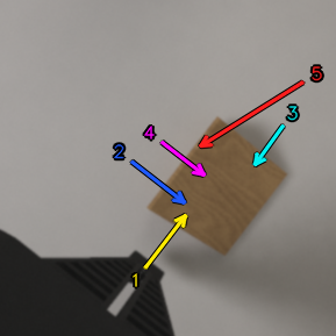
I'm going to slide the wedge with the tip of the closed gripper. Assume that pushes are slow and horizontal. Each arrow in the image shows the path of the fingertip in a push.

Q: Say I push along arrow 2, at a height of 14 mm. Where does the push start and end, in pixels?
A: From (132, 162) to (183, 202)

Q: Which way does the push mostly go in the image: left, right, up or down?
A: right

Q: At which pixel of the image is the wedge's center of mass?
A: (212, 181)

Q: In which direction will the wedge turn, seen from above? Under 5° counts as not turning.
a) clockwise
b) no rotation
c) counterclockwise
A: c
